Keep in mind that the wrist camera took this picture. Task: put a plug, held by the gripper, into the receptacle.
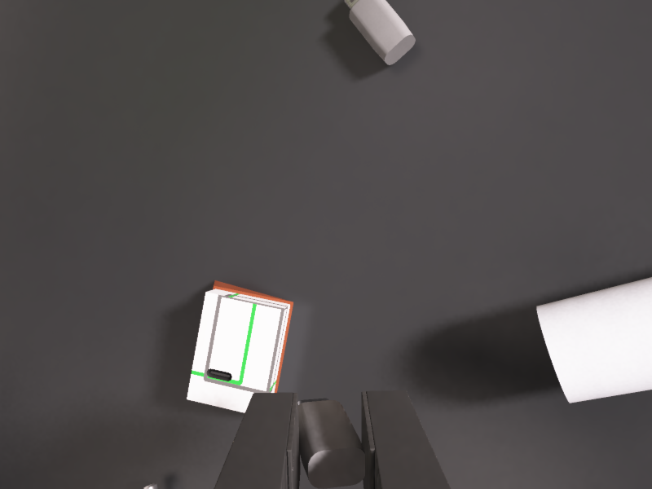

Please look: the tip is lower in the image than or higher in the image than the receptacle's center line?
higher

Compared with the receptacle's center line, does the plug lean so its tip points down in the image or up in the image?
up

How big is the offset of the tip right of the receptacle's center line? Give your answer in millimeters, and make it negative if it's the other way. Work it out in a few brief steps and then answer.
Tip at (313, 403), receptacle at (219, 374)
Gap along the axis ≈ 38.6 mm
Pushed straight in, it lands at (330, 362)
Its miss has a component of 110.9 px right
Scale that way ≈ 3.0 px/mm
Offset = 110.9 / 3.0 = 37.0 mm
So: +37.0

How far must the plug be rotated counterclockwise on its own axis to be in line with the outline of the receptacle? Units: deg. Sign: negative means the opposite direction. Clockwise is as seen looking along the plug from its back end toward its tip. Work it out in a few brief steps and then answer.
Across its tip, its midline runs from (296, 405) to (329, 402)
Matched to the receptacle, that would run from (296, 401) to (329, 405)
So it's rolled about 11° counterclockwise
So: -11

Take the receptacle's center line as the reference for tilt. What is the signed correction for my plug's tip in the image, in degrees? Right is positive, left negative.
17°

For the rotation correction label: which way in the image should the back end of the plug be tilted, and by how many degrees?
Left, 17°

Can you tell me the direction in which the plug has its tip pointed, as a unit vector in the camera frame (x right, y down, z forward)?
[-0.19, -0.10, 0.98]

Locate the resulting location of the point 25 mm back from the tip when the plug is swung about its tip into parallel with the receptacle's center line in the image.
(294, 449)

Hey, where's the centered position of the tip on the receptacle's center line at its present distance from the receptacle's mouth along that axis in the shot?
(167, 419)
